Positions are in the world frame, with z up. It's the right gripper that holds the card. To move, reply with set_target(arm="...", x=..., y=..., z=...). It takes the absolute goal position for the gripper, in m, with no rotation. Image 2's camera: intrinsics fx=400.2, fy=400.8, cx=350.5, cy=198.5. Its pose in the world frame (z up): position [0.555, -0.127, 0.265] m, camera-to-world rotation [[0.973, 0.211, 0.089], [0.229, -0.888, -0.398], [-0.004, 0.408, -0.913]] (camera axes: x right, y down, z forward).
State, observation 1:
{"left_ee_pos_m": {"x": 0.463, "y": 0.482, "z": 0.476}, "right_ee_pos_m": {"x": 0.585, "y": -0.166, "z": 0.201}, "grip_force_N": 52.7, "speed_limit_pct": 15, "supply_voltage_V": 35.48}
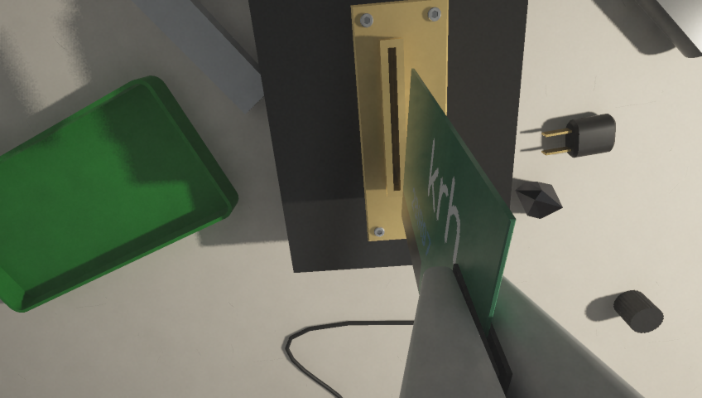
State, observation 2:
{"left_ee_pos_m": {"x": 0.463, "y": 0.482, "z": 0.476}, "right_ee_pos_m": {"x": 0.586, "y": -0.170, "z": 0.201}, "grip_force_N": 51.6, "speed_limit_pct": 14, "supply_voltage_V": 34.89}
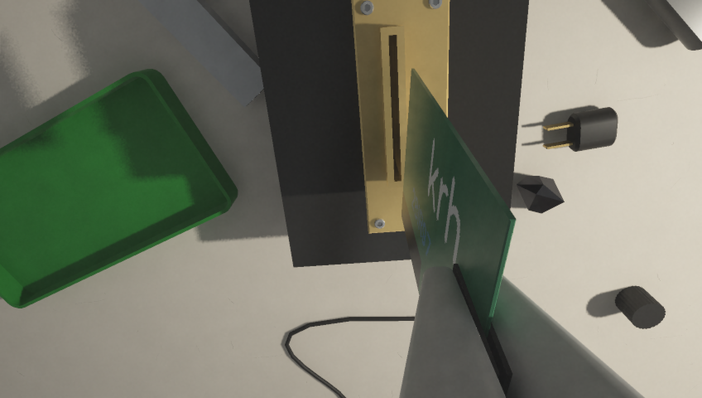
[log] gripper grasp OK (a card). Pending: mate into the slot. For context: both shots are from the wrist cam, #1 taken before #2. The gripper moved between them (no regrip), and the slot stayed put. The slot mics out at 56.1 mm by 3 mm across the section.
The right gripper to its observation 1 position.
set_target(arm="right", x=0.585, y=-0.166, z=0.201)
